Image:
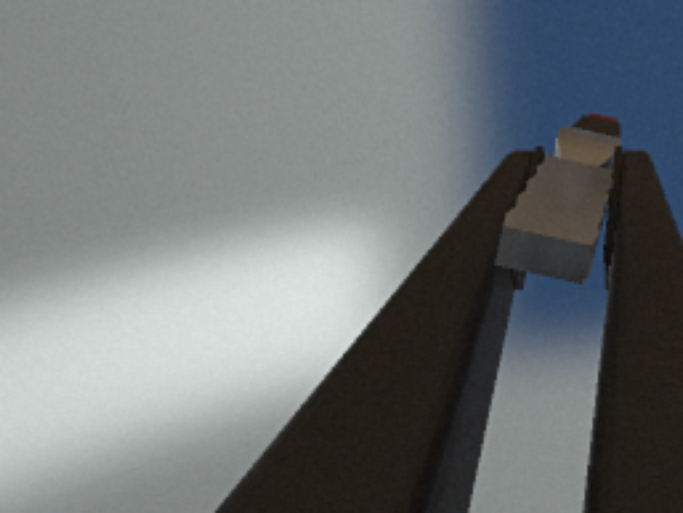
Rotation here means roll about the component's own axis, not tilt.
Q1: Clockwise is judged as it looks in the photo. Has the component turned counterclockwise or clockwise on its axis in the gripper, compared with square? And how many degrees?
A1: Clockwise, 12.9 degrees
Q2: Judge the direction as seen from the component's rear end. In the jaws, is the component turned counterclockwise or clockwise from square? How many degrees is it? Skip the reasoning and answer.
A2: Clockwise, 12.9 degrees
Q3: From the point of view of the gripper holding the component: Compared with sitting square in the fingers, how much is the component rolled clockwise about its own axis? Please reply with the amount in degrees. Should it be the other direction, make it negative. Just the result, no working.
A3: 12.9
